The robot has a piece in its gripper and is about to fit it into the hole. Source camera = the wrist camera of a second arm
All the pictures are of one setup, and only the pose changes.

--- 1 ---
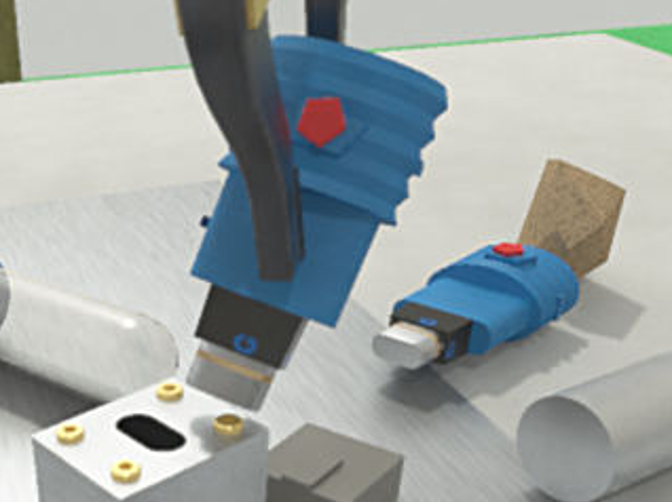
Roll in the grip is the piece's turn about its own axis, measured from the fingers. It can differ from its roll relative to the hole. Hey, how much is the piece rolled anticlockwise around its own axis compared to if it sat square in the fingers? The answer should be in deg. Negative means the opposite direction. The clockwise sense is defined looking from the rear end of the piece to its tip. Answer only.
-12

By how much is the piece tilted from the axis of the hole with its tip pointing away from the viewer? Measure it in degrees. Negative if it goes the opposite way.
-22

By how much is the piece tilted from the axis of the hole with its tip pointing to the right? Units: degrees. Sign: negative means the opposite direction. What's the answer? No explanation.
-22

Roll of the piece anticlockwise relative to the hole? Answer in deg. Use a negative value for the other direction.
+31

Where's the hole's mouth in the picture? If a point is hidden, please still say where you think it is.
(150, 432)

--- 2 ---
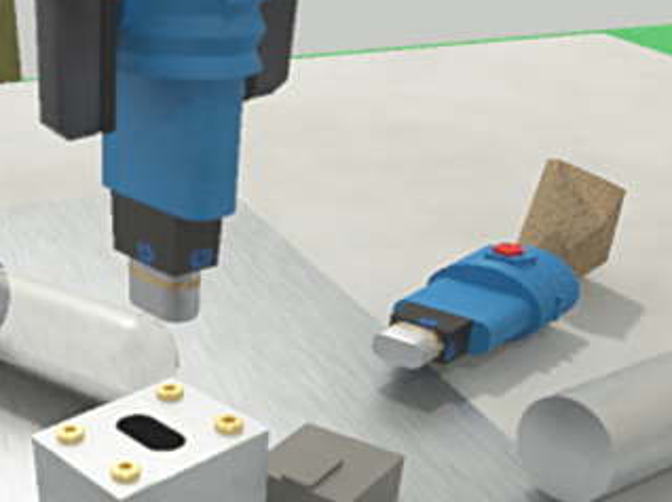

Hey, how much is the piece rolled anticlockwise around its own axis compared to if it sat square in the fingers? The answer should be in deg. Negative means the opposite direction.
0

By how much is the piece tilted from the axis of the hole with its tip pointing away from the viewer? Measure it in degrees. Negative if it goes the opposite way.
-1

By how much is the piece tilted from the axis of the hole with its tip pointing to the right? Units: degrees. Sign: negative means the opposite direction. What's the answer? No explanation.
-2

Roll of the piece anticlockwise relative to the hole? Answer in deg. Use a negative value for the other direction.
-4

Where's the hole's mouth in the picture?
(150, 432)

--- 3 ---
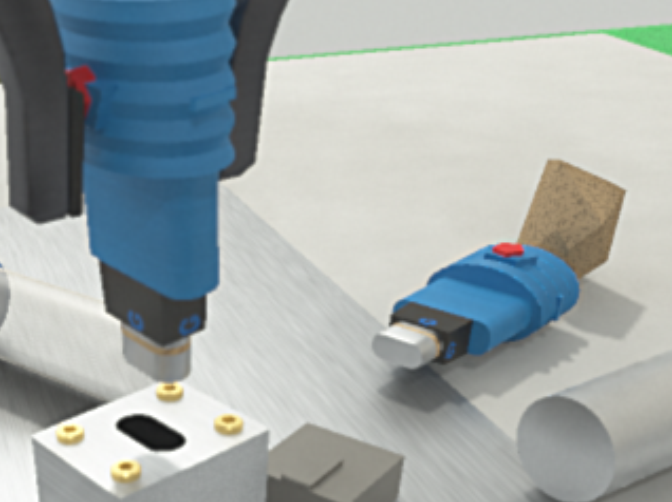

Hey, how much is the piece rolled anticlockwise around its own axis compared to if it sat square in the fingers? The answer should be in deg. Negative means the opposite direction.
0

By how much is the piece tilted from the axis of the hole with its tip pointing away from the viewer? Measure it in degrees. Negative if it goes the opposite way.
+4

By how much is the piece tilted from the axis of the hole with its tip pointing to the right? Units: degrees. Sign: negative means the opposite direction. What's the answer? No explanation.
+2

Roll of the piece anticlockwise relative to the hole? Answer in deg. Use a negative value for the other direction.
-3

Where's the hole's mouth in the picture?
(150, 432)

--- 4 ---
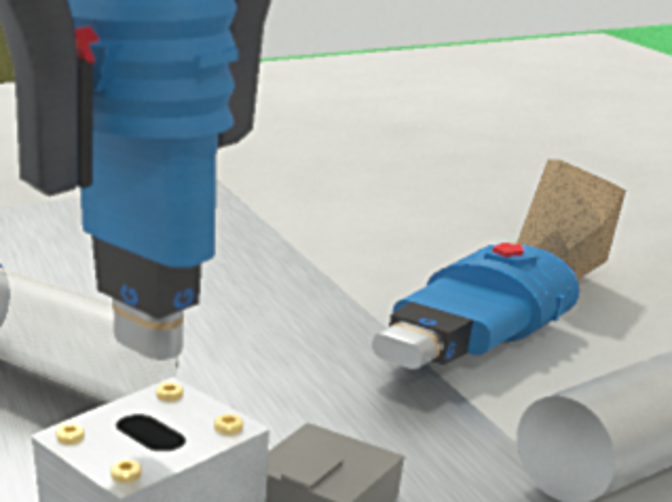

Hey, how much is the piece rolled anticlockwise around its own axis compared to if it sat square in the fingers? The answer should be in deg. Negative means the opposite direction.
0

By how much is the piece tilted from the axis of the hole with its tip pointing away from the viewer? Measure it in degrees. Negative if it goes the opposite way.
0

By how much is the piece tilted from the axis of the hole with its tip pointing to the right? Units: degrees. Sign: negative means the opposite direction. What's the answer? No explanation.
0

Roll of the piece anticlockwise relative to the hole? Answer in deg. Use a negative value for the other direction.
0

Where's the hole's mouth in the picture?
(150, 432)

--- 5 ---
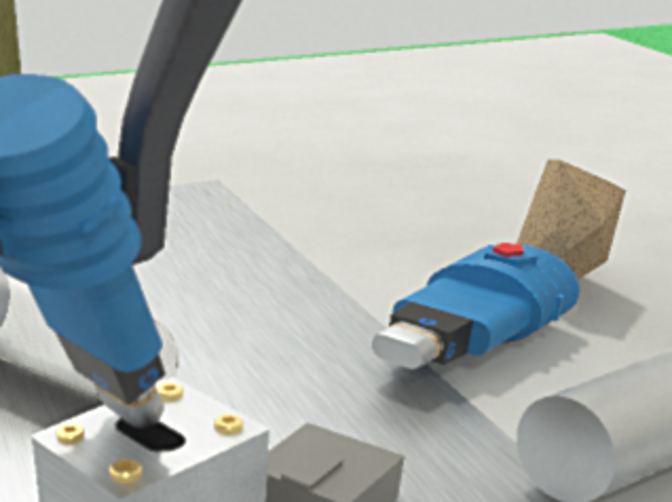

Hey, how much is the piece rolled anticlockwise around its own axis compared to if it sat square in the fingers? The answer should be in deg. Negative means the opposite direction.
-1

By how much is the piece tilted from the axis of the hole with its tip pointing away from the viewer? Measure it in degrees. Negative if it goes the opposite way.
+14

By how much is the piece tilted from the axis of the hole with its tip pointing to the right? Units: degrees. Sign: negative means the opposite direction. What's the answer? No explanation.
+16

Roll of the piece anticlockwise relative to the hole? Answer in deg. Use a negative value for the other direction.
-1

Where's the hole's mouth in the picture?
(150, 432)

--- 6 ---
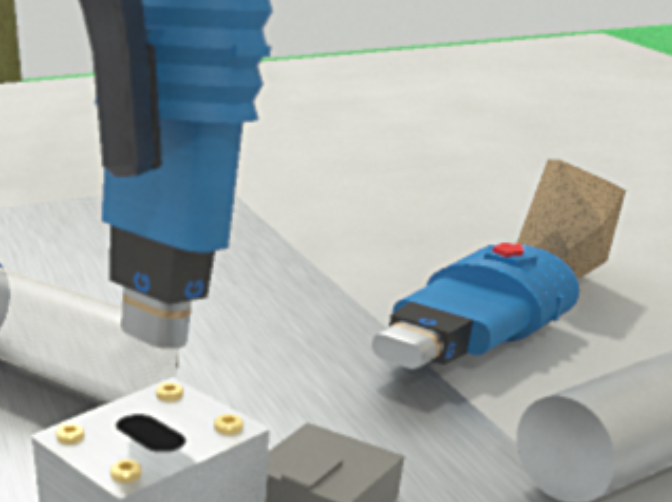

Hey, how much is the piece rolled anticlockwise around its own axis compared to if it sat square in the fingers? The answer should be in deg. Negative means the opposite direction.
-26

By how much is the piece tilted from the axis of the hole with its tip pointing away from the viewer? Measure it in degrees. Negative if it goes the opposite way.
-7

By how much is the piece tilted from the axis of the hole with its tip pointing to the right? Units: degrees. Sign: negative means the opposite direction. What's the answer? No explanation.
-6

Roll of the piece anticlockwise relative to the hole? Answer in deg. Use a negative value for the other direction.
0

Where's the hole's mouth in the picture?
(150, 432)

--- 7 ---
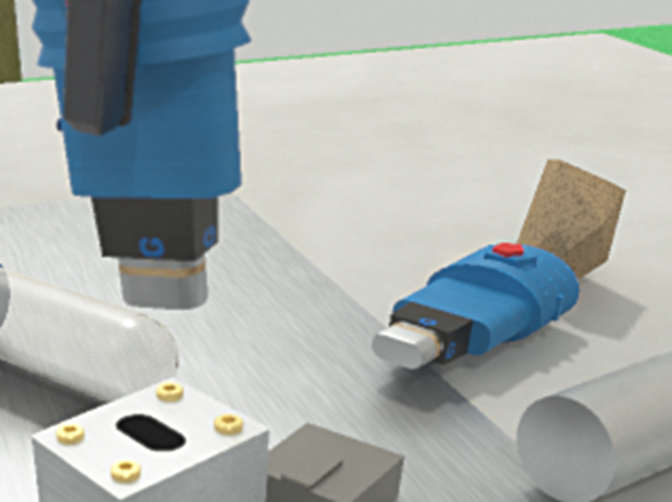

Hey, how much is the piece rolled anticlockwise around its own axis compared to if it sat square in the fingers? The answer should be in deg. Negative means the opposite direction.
0

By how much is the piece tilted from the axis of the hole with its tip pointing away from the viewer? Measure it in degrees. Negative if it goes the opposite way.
-1

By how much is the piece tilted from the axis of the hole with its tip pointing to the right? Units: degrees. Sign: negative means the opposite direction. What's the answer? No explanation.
+5

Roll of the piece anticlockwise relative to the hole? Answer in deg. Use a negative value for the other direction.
+24

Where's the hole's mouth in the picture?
(150, 432)

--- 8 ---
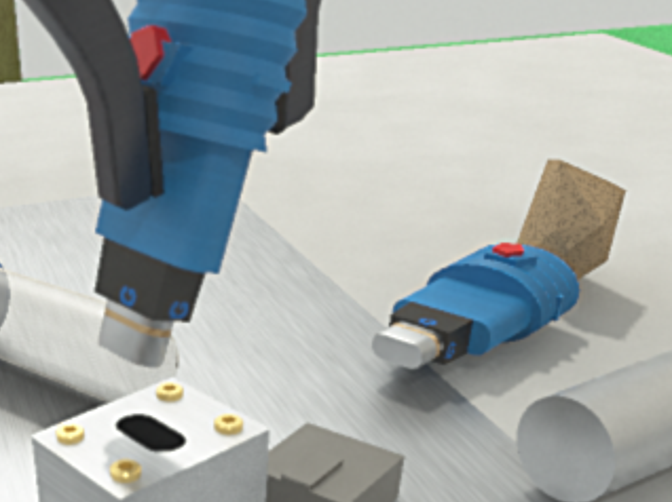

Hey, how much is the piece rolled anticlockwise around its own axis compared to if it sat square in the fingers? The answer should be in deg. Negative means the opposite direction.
0

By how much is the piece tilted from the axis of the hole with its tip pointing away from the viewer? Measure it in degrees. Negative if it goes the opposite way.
-12

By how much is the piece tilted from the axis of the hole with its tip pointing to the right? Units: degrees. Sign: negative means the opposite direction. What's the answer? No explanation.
-15

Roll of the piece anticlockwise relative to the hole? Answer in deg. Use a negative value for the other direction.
0

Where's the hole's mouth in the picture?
(150, 432)
